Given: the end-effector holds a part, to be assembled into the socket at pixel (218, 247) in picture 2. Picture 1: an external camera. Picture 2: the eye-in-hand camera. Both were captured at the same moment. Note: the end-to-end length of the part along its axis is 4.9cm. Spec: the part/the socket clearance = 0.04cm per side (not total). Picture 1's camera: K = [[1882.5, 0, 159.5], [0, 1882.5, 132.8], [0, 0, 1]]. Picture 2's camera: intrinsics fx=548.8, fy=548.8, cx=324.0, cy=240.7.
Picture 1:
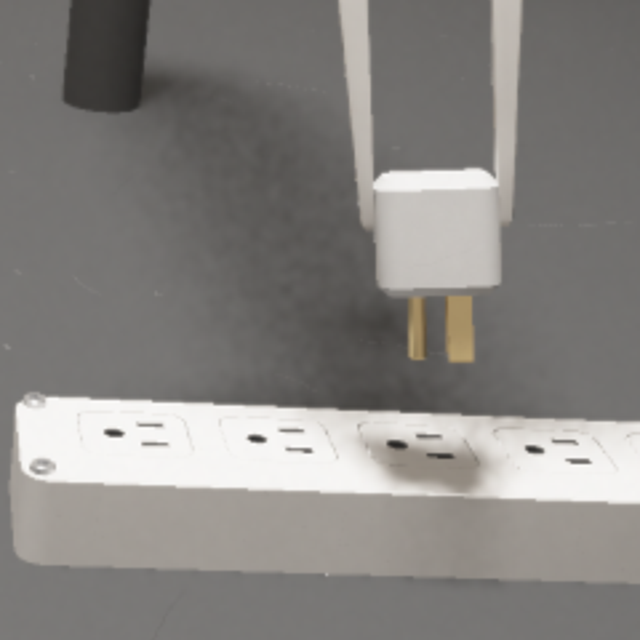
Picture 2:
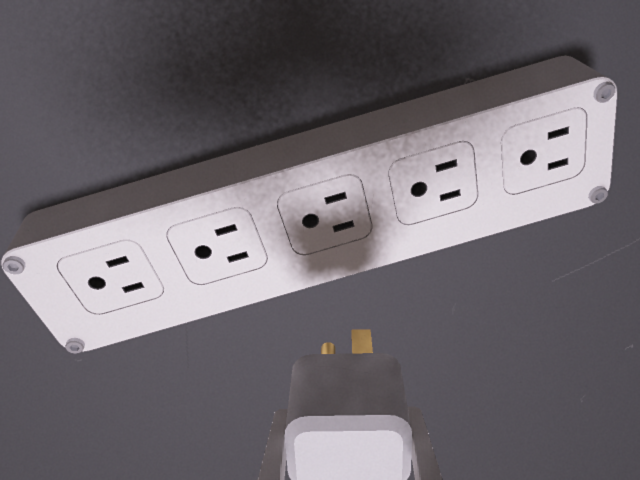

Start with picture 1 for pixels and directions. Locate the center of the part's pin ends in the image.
(440, 358)
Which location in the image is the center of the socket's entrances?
(277, 439)
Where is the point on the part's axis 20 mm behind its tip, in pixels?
(438, 283)
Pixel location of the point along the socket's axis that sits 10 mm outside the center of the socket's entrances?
(281, 407)
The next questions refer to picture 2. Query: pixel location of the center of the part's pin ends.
(345, 347)
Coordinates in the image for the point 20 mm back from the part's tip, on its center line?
(346, 386)
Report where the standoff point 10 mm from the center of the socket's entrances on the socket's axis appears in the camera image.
(218, 264)
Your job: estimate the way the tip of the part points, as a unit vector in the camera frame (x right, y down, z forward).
[0.02, -0.42, 0.91]
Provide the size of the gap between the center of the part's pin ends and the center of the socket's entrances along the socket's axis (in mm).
38.3
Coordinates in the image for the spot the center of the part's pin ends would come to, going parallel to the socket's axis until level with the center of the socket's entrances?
(328, 276)
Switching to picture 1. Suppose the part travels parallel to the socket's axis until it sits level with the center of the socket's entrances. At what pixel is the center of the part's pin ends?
(421, 488)
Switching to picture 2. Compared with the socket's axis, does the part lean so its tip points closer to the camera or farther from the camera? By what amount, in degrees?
11° farther
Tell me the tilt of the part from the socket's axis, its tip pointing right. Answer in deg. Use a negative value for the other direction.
9
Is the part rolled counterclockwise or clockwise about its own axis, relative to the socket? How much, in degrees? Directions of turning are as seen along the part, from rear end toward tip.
12° clockwise
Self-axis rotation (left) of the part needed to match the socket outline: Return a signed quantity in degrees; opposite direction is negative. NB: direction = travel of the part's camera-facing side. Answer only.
12
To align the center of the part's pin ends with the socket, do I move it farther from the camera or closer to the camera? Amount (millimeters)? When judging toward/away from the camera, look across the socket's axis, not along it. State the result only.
19.9 mm closer
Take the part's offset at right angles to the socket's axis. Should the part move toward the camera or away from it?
toward
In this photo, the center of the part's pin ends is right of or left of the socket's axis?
right
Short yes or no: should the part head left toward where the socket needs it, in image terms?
Yes
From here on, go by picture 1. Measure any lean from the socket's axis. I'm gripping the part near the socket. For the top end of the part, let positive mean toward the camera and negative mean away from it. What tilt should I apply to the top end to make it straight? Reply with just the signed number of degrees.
10
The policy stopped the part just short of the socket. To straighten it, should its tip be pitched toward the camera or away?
Its tip should be pitched away from the camera.
